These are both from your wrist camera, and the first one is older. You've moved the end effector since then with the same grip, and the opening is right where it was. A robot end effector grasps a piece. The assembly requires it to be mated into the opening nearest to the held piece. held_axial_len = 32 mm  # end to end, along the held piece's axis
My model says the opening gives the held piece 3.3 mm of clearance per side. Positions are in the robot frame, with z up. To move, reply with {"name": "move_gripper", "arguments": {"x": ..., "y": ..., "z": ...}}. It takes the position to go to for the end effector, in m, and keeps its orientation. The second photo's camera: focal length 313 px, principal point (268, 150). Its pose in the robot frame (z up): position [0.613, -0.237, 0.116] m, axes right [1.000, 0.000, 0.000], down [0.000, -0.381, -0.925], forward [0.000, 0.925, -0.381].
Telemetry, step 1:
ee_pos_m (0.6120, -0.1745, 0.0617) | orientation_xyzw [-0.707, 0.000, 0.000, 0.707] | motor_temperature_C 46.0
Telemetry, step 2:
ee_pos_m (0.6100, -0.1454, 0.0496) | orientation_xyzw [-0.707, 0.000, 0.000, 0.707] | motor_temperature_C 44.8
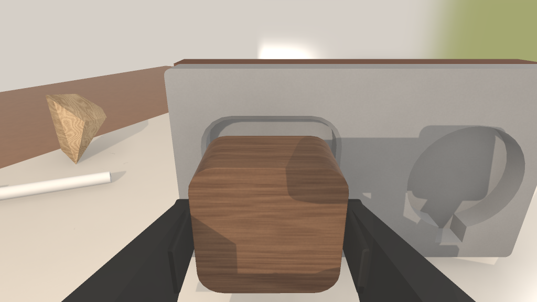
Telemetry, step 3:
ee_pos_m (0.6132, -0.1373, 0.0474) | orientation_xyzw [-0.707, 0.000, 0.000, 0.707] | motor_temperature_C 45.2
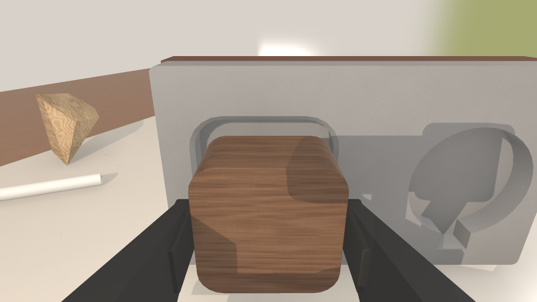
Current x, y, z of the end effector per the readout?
(0.6132, -0.1373, 0.0474)
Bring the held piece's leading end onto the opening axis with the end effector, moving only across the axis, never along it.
{"name": "move_gripper", "arguments": {"x": 0.6114, "y": -0.1373, "z": 0.0497}}
